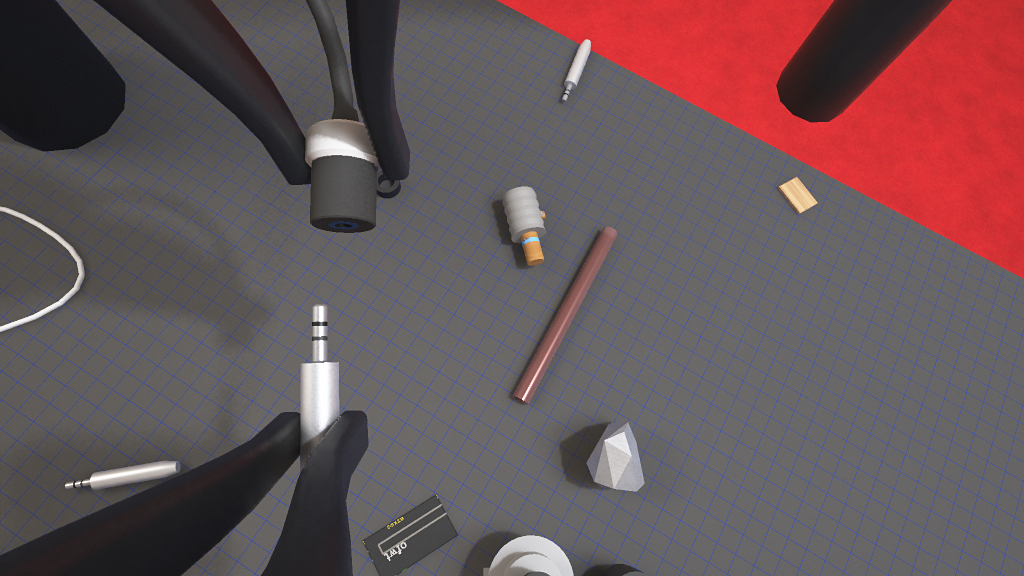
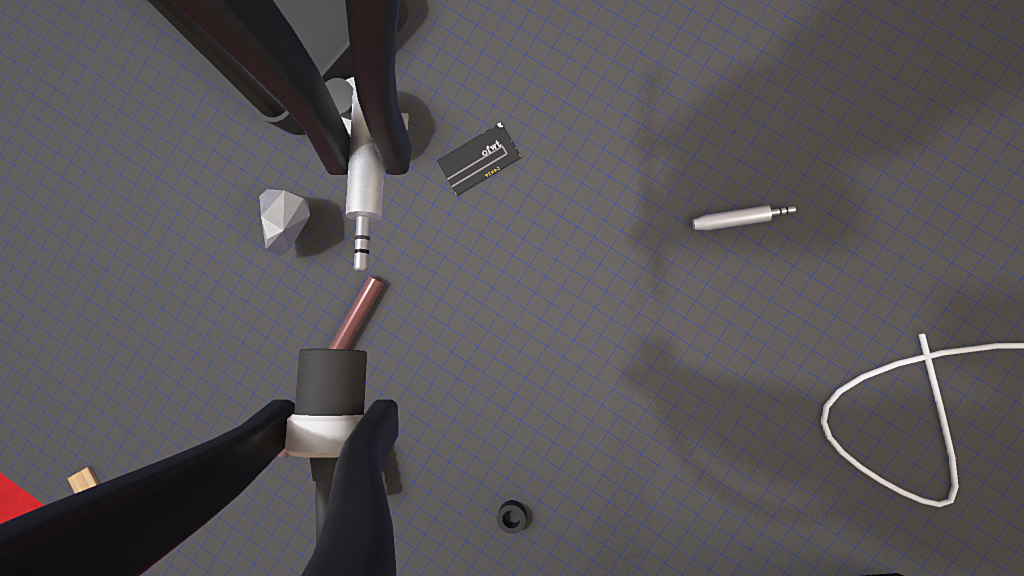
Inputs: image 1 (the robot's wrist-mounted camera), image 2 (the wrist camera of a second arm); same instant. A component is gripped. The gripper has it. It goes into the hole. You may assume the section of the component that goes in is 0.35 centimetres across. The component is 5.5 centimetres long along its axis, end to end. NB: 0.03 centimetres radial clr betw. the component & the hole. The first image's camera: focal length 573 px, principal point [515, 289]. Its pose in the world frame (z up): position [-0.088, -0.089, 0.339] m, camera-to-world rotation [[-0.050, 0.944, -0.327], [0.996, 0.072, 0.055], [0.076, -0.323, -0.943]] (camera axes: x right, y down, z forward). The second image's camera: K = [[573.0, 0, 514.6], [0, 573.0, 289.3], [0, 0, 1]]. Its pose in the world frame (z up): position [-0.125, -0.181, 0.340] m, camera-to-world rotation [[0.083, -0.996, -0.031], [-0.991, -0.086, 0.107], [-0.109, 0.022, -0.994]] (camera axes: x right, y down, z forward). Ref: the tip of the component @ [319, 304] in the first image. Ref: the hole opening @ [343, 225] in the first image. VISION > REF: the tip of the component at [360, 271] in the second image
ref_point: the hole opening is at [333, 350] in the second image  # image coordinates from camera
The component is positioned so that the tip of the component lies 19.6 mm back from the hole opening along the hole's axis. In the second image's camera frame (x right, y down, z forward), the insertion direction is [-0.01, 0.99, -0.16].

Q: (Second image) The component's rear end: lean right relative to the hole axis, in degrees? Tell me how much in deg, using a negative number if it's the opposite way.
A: 0
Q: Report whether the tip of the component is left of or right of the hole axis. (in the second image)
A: Right
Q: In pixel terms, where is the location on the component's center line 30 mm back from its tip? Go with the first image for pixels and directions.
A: [320, 430]
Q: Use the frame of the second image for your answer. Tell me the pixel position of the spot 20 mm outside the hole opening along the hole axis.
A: [339, 268]
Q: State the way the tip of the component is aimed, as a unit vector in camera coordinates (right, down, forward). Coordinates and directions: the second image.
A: [0.00, 0.98, -0.19]
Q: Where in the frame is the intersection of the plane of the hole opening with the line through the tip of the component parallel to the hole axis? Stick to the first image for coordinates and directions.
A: [321, 226]
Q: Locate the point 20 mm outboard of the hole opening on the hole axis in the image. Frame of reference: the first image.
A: [341, 305]
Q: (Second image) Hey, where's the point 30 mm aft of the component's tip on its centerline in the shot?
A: [366, 157]
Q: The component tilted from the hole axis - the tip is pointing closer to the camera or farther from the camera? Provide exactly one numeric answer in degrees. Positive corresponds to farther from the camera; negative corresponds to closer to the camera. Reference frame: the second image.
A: -2
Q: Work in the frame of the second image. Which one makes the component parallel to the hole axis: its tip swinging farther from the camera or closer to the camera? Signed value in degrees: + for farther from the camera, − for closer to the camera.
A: 2
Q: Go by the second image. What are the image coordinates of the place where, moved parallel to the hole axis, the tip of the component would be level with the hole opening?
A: [356, 350]
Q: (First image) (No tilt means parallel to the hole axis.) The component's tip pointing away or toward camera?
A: toward
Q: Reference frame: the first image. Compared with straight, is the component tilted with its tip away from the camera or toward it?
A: It's tilted with its tip toward the camera.
